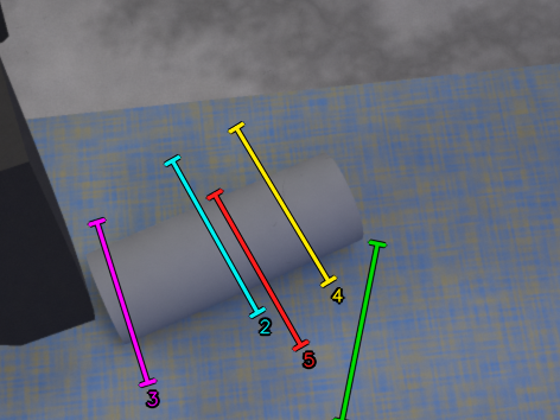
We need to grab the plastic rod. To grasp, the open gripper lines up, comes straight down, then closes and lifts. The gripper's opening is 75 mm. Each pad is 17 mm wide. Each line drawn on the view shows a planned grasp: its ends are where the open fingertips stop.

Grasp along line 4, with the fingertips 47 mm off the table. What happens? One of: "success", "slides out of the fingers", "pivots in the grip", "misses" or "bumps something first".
misses
